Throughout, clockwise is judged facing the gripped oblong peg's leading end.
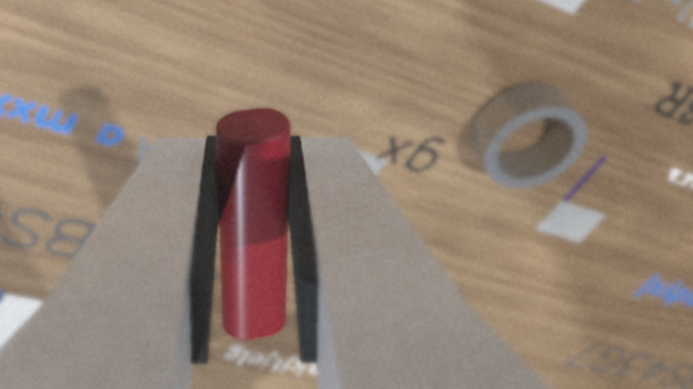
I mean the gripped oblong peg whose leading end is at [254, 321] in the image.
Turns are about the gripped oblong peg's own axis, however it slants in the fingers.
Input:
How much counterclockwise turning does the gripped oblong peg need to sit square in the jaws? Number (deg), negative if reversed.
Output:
12
